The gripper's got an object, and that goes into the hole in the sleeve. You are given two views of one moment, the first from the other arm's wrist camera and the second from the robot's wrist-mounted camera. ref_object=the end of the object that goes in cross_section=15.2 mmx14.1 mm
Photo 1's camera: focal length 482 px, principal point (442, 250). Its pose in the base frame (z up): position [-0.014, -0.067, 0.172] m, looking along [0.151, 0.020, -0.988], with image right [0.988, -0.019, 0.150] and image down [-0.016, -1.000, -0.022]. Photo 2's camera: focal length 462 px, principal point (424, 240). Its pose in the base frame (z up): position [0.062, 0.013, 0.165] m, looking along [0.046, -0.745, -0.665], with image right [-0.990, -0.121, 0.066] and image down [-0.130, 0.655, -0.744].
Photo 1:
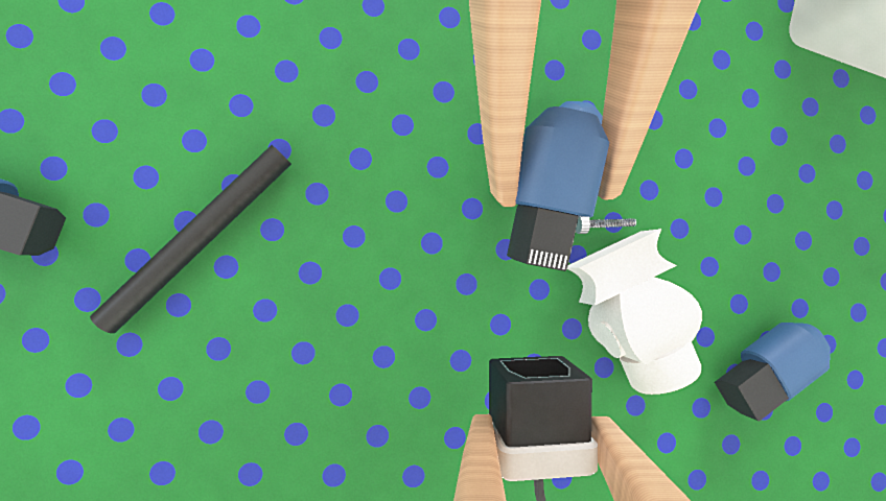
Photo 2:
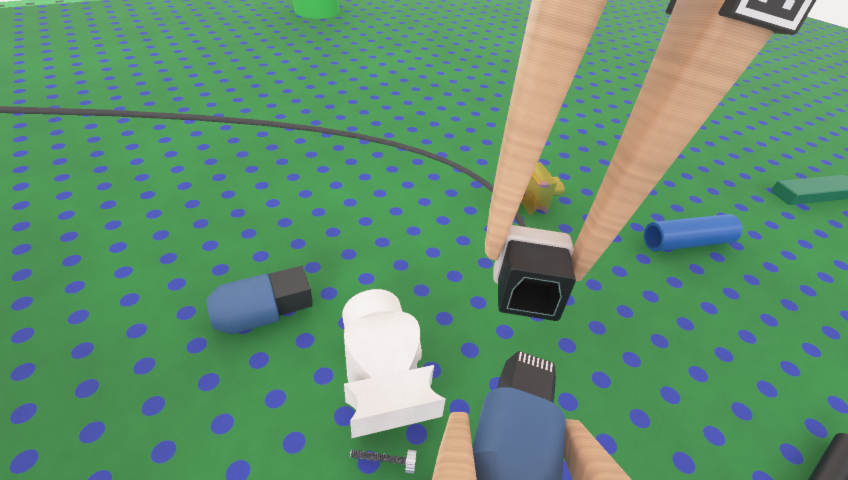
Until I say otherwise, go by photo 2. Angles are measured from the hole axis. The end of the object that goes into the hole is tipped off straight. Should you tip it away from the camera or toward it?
toward
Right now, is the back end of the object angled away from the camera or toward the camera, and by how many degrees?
Toward the camera, 7 degrees
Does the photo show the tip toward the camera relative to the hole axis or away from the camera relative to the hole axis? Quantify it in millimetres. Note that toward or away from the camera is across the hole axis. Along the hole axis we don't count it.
away, 5.6 mm
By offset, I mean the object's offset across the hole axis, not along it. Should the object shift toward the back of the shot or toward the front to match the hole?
Toward the front
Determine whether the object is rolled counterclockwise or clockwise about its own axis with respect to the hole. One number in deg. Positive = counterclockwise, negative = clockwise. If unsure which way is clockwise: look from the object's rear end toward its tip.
-2
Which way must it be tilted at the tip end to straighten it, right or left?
left
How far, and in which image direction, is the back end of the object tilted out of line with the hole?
10° to the left
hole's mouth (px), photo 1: (537, 367)
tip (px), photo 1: (538, 264)
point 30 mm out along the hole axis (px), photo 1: (538, 253)
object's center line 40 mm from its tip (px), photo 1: (570, 117)
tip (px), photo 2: (529, 371)
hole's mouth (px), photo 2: (535, 296)
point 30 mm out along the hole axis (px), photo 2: (543, 368)
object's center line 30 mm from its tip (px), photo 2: (516, 460)
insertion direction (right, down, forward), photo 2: [0.11, -0.59, 0.80]
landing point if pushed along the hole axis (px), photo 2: (524, 308)
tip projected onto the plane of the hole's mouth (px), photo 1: (538, 360)
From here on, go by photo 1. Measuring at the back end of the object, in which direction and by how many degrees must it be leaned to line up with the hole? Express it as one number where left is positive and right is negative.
+12°
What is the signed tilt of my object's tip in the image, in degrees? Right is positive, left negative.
-12°
